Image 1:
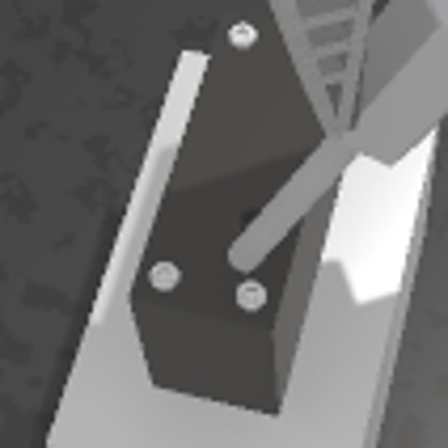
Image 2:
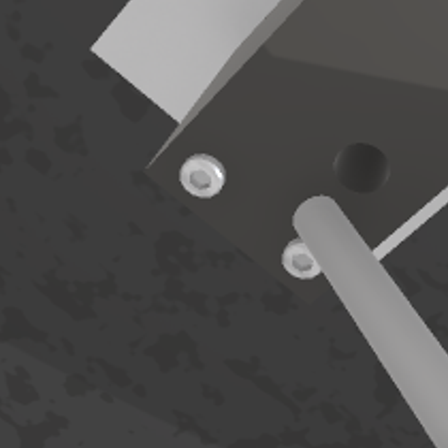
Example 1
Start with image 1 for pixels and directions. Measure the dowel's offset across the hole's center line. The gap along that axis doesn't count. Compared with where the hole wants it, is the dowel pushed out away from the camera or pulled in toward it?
Pulled in
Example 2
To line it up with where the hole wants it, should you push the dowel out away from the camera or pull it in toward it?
Push out
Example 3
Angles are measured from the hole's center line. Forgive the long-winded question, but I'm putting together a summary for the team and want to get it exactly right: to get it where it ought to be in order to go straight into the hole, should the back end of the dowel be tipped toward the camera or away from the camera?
Toward
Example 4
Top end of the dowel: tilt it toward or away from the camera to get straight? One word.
toward
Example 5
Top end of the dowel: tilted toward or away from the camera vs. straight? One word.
away
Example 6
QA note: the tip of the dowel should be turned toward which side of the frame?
Right
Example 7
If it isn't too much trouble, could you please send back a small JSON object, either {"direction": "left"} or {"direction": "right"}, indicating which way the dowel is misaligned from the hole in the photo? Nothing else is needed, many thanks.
{"direction": "left"}
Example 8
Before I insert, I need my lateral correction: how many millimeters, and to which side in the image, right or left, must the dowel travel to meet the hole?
3 mm, right
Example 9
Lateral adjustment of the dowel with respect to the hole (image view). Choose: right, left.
Right
